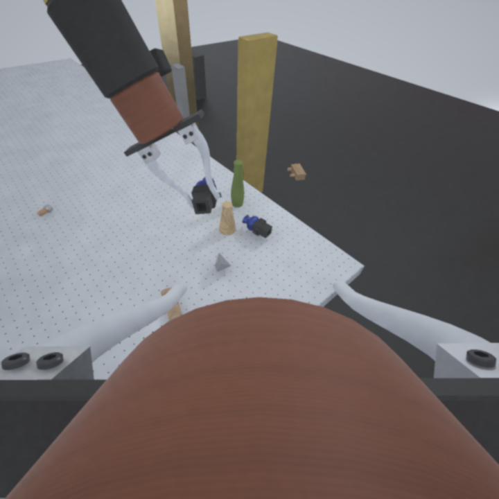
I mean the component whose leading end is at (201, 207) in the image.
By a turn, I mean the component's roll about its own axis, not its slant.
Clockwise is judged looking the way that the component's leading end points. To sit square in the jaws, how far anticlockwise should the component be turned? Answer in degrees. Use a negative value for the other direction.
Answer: -18.1

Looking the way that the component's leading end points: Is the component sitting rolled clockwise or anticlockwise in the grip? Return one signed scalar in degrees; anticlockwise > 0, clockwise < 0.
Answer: 18.1

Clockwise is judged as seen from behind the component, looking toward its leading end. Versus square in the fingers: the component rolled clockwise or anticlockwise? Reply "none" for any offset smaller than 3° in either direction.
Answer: anticlockwise

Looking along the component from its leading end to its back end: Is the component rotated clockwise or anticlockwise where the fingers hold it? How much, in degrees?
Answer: 18.1° clockwise
